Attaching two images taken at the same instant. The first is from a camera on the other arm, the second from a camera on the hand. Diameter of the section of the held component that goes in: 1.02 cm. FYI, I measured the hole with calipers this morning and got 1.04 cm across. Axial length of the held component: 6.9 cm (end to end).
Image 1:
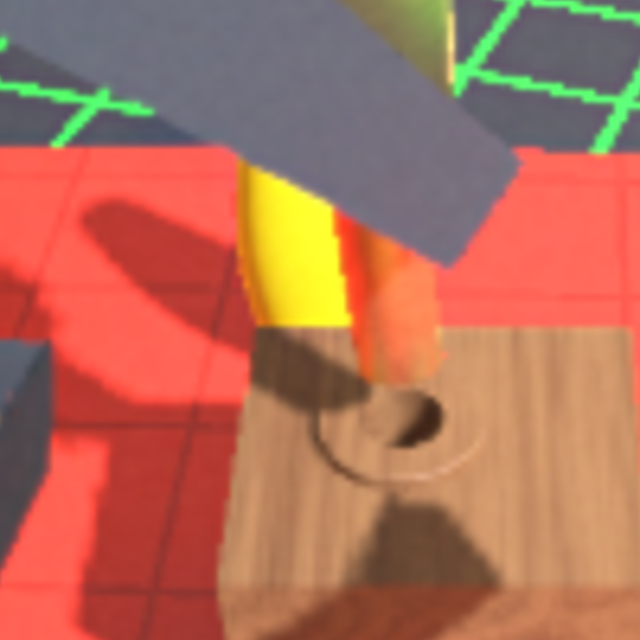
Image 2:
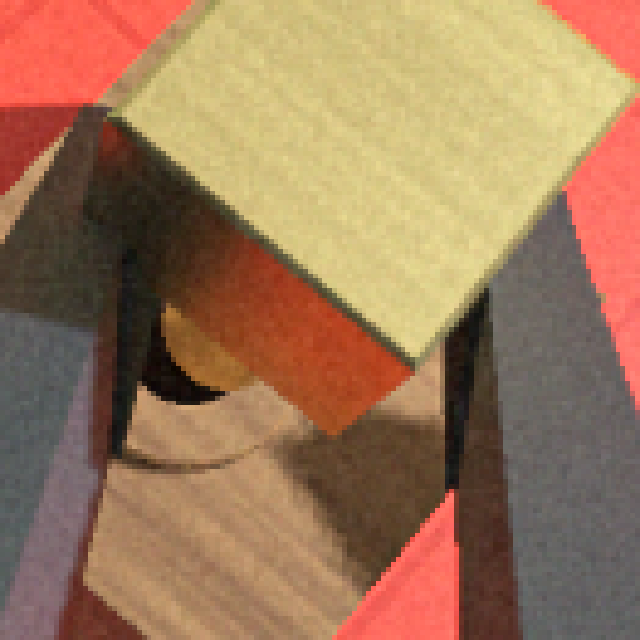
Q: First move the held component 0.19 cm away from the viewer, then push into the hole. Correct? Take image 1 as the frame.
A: Not yet. Tilt the held component's top 4° to the right, pivoting on its tip. Then make that move, and guide it straight in.
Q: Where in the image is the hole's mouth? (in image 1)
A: (402, 418)
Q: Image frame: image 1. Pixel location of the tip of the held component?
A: (400, 365)
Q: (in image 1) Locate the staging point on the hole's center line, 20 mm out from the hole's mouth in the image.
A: (395, 290)
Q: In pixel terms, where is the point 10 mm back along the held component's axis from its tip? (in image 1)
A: (390, 299)
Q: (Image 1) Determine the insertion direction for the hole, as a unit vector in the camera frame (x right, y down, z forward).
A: [-0.01, 0.71, 0.71]
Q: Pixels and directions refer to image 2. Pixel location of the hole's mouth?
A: (188, 344)
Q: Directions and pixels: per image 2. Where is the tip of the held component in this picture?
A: (227, 328)
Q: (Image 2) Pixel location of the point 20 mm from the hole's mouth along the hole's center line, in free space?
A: (226, 285)
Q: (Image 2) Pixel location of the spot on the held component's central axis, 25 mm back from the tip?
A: (269, 267)
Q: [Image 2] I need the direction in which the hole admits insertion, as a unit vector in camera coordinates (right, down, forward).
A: [-0.28, 0.26, 0.92]
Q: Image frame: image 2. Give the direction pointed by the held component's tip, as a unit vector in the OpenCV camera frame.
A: [-0.24, 0.20, 0.95]
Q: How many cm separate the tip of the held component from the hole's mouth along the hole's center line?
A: 1.03 cm
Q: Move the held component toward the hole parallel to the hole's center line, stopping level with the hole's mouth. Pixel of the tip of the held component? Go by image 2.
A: (207, 356)
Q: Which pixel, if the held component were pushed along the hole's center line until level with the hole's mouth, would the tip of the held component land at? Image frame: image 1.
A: (403, 429)
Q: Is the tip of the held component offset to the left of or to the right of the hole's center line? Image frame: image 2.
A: Right
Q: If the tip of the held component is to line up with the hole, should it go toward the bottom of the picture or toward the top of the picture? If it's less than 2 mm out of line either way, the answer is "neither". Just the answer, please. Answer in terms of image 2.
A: neither
